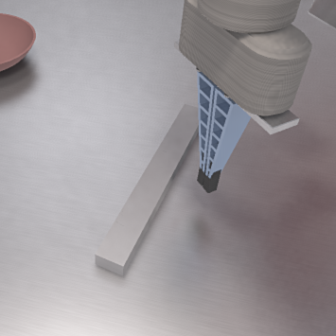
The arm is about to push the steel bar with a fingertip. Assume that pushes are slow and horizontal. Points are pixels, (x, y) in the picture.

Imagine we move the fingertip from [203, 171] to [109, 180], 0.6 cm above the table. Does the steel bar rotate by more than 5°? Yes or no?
Yes
